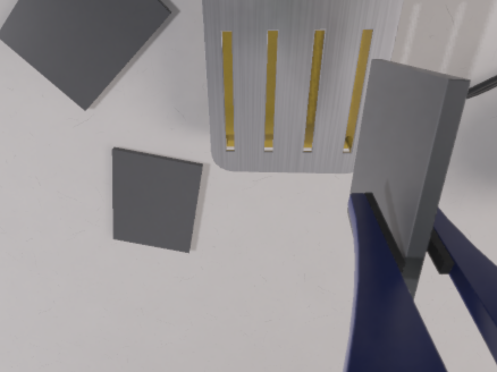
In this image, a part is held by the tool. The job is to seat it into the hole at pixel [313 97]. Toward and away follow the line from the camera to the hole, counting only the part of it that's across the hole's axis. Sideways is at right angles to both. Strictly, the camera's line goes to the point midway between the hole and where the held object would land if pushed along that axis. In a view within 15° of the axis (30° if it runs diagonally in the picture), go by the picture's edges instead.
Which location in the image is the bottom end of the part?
(363, 140)

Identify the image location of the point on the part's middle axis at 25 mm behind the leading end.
(371, 156)

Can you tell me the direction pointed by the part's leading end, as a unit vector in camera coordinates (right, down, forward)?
[0.19, -0.36, 0.91]

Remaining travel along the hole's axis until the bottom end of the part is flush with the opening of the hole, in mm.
50 mm

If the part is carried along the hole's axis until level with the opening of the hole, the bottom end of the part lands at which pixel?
(344, 98)

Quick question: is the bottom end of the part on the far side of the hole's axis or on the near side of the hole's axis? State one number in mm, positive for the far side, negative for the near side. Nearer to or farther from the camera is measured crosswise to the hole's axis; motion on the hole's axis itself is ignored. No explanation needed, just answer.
8

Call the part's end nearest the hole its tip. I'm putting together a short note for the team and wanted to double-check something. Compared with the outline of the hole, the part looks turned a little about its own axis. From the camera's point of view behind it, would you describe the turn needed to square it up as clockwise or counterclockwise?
Counterclockwise

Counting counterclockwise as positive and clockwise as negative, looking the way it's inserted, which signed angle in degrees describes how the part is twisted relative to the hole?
-2°

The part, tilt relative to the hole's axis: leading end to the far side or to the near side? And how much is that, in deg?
Far side, 15°

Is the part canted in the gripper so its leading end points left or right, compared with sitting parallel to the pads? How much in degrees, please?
Right, 11°
